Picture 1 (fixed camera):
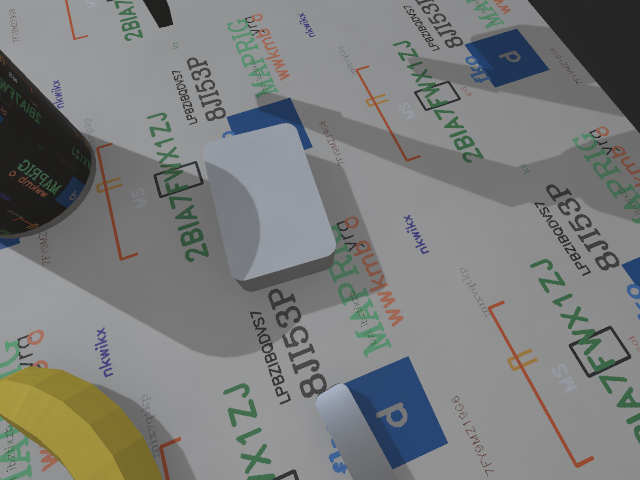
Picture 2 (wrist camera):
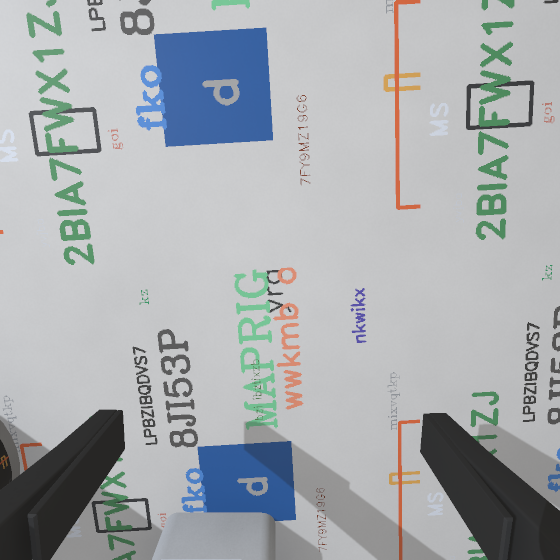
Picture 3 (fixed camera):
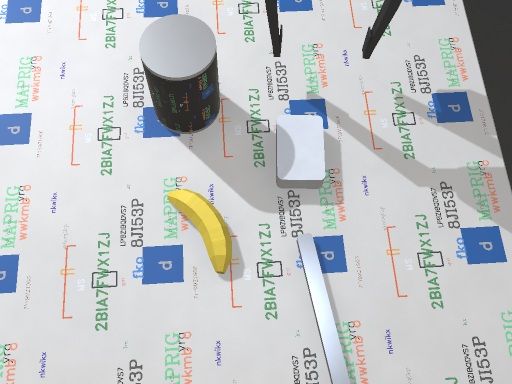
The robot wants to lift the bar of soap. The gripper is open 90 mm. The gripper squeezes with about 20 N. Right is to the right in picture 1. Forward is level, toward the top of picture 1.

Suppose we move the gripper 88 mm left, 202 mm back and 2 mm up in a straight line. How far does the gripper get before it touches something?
About 78 mm
